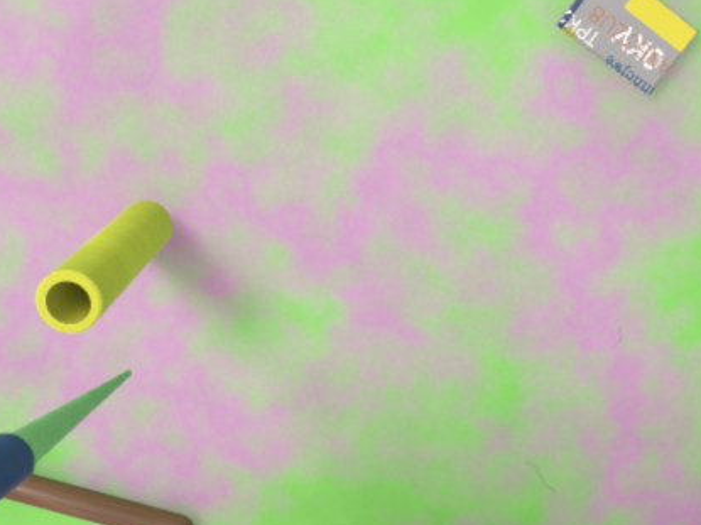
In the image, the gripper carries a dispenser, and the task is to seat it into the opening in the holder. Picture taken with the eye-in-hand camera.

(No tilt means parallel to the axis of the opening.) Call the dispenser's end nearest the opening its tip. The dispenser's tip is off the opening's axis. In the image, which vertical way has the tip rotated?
Down
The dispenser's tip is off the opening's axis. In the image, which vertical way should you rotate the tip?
Up
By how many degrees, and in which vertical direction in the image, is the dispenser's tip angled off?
6° down
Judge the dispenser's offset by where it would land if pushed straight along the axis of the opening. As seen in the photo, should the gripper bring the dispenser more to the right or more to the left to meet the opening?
It should bring it more to the left.
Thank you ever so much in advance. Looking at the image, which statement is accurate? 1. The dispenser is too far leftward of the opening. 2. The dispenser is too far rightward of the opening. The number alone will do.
2
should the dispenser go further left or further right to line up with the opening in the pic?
further left
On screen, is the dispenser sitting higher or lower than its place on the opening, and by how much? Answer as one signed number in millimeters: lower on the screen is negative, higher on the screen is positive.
-11 mm
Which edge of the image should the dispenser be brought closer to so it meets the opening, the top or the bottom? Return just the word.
top
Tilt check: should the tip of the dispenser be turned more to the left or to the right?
left
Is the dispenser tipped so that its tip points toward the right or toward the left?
Its tip points toward the right.
